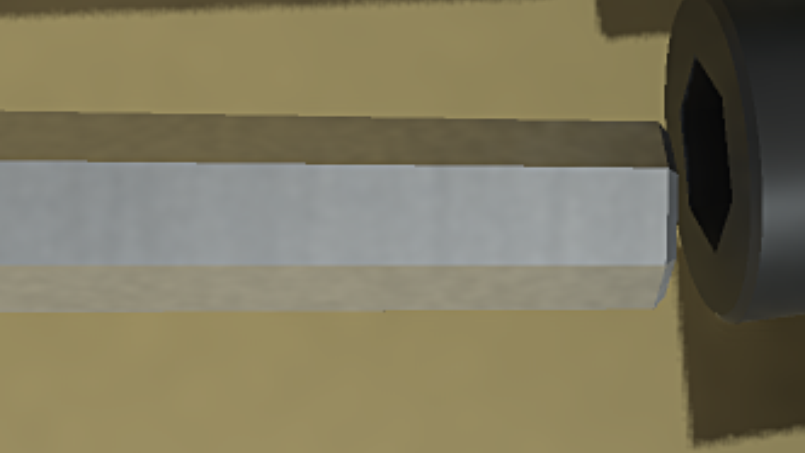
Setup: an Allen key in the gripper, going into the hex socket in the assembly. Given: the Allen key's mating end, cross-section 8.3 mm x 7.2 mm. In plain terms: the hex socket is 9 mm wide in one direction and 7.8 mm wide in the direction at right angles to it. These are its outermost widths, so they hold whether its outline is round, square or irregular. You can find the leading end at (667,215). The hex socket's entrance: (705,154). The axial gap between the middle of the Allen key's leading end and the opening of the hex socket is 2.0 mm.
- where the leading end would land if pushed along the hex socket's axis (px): (710,210)

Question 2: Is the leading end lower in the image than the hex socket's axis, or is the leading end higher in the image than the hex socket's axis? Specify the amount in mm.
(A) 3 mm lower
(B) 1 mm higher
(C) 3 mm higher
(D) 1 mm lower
A

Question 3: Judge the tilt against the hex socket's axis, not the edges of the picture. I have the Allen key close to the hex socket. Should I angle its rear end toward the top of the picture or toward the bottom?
Bottom

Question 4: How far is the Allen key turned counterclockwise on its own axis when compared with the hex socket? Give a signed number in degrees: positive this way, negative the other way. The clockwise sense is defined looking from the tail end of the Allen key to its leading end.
-3

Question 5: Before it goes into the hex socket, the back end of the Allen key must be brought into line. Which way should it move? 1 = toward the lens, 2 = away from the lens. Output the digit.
1

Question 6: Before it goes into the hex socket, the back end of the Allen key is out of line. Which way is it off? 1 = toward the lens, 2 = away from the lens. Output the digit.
2
